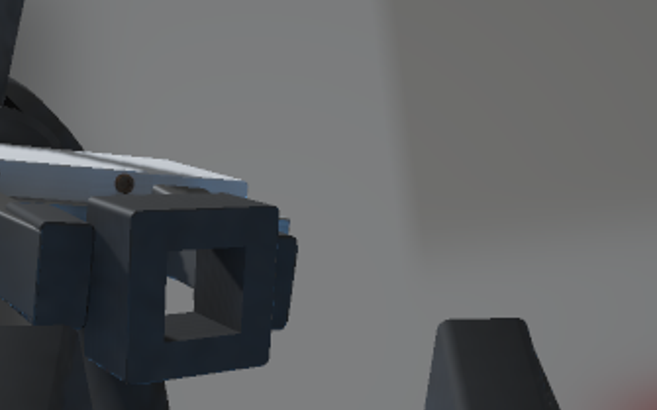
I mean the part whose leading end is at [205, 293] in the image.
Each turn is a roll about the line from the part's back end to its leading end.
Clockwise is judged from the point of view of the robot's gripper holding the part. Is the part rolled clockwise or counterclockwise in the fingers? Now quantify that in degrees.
5° clockwise
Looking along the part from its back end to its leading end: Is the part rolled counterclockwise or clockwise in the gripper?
Clockwise
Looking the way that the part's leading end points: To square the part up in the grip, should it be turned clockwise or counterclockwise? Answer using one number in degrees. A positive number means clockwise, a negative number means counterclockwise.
-5
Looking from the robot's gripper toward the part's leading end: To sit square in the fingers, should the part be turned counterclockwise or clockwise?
Counterclockwise
